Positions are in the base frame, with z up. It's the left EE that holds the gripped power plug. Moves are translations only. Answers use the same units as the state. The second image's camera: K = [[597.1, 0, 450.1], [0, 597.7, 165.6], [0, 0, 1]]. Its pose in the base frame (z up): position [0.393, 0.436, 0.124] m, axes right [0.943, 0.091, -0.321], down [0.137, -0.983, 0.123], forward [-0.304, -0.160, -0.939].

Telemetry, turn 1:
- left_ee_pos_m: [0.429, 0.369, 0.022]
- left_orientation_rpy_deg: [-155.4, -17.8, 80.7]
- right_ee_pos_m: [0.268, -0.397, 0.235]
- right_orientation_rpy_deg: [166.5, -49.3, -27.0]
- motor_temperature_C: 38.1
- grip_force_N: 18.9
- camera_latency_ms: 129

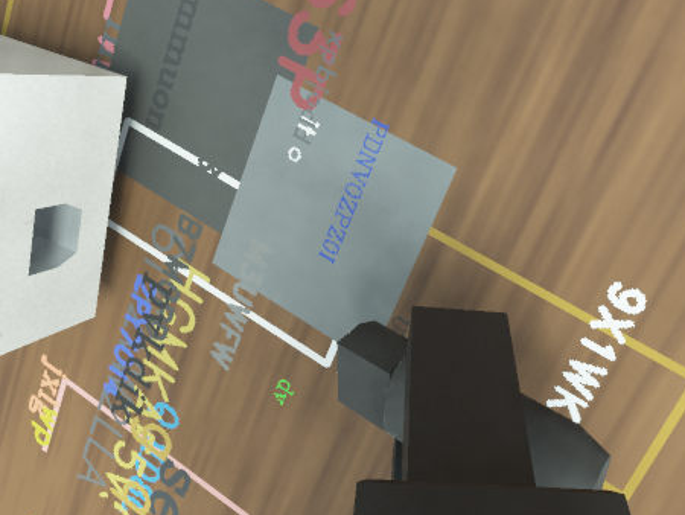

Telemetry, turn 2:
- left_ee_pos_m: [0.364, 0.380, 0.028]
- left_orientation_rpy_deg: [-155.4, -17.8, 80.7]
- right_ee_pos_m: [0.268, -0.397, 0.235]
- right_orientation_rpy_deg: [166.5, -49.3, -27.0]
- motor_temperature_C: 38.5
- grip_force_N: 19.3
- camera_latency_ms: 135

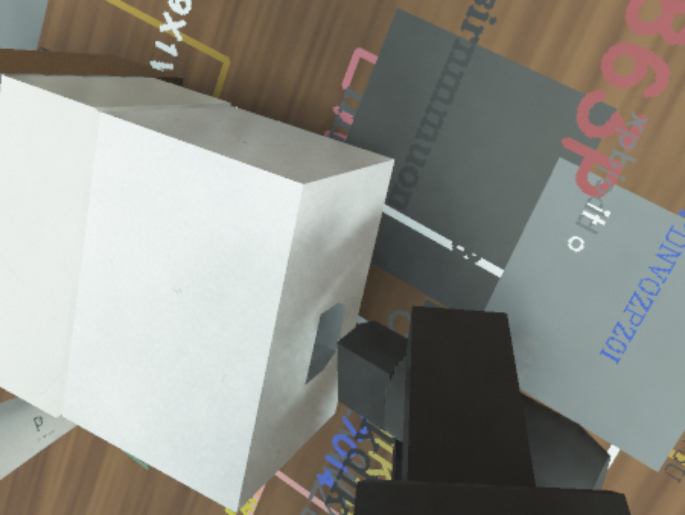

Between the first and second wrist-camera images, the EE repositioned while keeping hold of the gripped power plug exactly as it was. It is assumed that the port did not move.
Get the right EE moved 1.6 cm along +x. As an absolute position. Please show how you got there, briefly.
Now at [0.268, -0.397, 0.235]
Move by [0.016, 0.000, 0.000]
x: 0.268 + 0.016 = 0.284
y: -0.397 + 0.000 = -0.397
z: 0.235 + 0.000 = 0.235
Answer: [0.284, -0.397, 0.235]
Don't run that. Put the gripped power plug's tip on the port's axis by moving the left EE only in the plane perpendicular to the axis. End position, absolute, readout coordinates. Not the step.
[0.364, 0.378, 0.024]
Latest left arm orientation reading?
[-155.4, -17.8, 80.7]
